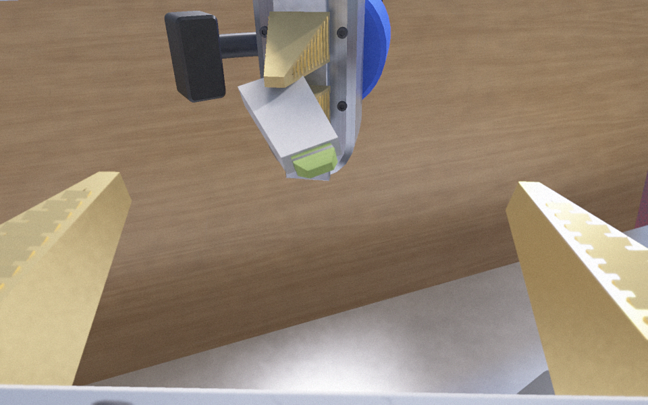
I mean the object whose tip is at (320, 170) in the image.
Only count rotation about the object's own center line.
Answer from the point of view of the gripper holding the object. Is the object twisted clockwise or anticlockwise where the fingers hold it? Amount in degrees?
13 deg clockwise
